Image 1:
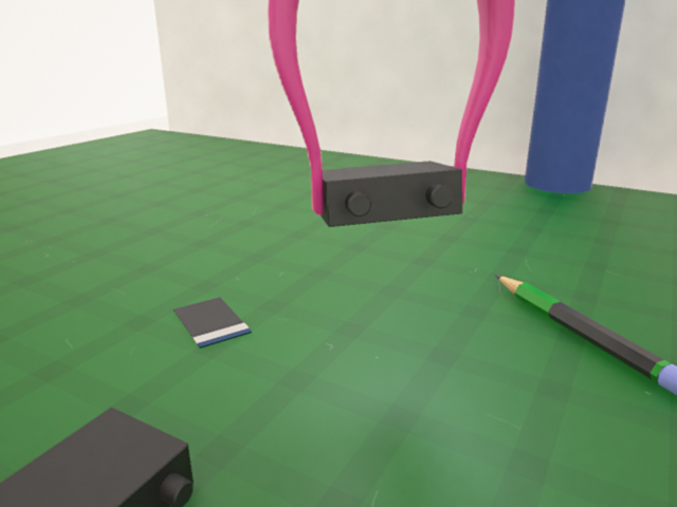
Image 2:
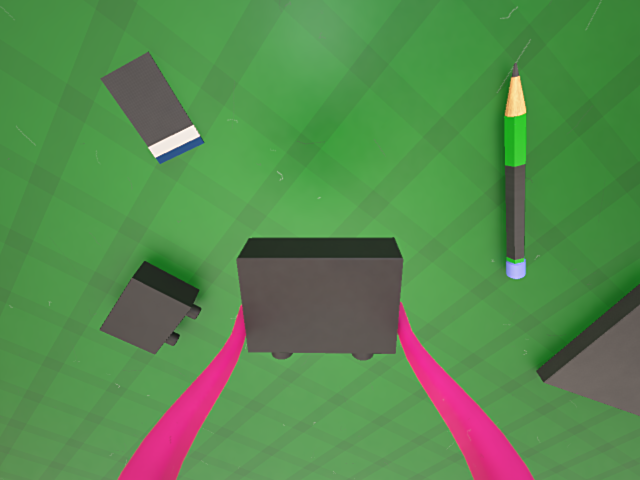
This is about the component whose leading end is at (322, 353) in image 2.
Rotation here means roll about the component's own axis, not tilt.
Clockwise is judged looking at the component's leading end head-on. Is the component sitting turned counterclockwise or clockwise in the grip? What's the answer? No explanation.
counterclockwise
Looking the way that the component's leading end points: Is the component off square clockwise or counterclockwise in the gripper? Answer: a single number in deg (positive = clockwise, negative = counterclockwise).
3
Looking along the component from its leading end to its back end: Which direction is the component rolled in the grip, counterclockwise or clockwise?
counterclockwise
